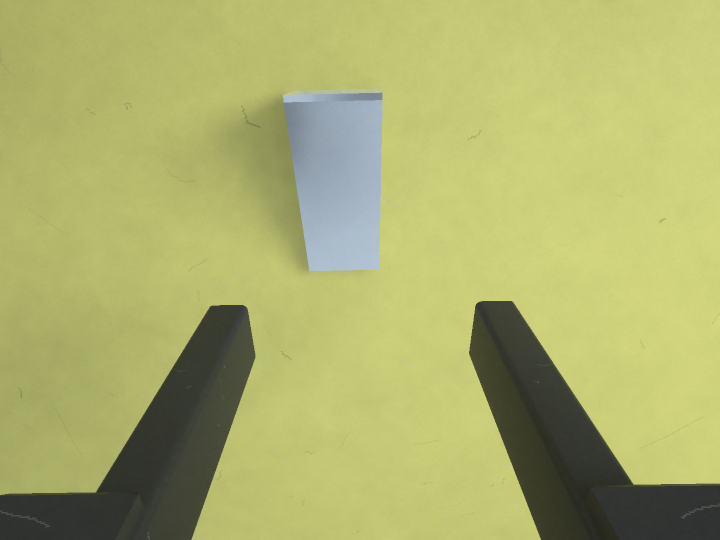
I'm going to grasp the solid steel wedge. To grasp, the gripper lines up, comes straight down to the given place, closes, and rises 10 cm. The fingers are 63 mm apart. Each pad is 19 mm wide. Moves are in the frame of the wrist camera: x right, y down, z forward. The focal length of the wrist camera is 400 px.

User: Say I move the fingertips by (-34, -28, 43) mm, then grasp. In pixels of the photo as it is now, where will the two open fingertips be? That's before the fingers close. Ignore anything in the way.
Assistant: (196, 244) and (356, 241)

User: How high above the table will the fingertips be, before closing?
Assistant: 7 mm

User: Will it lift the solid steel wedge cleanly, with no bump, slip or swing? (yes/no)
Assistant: no

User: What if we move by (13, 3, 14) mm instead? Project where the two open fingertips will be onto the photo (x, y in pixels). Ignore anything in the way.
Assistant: (304, 336) and (500, 333)

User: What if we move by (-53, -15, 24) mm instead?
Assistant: (117, 278) and (299, 276)

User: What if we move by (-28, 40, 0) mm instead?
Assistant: (155, 474) and (375, 470)

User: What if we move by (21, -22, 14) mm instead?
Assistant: (330, 258) and (526, 255)

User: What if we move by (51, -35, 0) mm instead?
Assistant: (430, 209) and (650, 206)

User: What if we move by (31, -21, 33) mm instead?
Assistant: (358, 262) and (529, 260)

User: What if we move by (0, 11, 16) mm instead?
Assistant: (265, 359) and (458, 356)

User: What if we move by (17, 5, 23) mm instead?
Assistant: (318, 337) and (501, 334)
